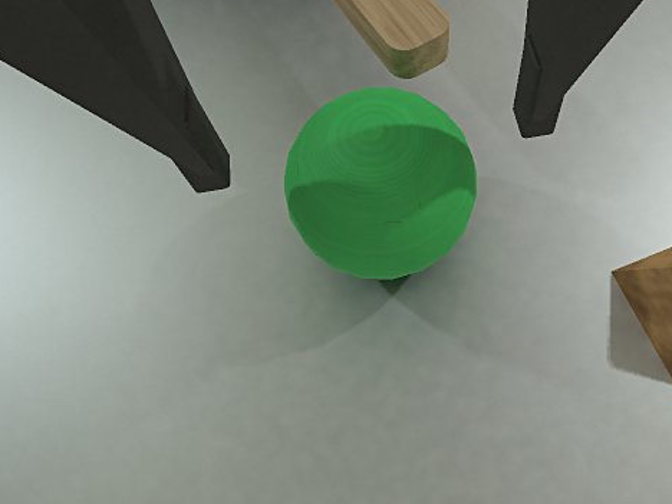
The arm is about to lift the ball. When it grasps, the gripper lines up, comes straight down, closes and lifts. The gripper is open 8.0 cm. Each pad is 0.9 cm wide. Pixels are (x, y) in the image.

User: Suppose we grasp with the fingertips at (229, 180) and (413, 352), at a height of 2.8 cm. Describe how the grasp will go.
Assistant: It slips out as the fingers close.
